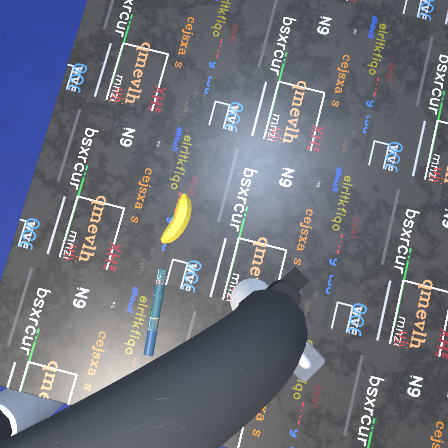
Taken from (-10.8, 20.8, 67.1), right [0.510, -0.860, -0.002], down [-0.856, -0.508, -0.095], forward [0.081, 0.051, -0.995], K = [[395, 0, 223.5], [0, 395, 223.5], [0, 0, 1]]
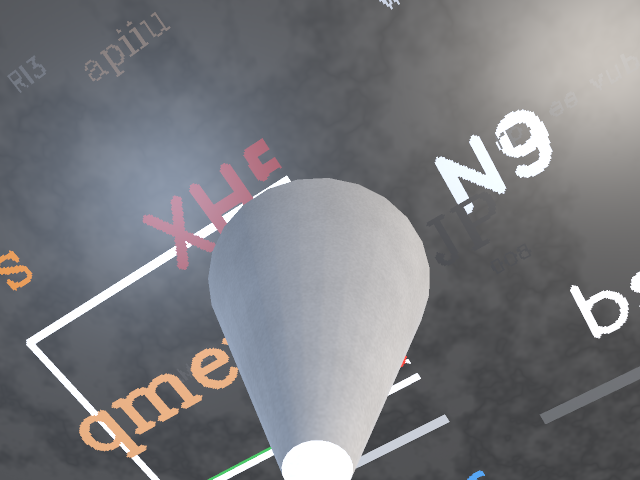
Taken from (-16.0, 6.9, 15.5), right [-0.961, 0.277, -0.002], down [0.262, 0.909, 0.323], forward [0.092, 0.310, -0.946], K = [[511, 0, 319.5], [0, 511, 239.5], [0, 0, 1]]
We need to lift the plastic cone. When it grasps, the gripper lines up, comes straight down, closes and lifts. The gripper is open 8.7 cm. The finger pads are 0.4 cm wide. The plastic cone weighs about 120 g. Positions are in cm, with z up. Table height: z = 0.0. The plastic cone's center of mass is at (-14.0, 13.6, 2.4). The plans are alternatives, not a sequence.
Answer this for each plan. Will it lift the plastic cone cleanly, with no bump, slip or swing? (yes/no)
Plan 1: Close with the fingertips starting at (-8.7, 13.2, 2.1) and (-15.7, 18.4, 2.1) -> no
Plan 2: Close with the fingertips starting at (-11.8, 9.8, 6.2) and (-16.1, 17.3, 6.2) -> yes
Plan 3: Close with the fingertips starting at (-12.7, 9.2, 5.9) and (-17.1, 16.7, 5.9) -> no
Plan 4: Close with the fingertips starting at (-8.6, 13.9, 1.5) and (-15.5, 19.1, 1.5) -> no
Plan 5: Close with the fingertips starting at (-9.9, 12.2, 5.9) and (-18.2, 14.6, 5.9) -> yes
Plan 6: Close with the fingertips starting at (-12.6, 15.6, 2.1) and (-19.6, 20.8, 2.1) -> no
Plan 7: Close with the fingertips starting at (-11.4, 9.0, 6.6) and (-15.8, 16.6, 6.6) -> yes
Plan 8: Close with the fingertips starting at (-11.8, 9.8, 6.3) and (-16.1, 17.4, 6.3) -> yes
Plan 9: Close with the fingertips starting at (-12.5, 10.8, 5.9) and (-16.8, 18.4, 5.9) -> yes
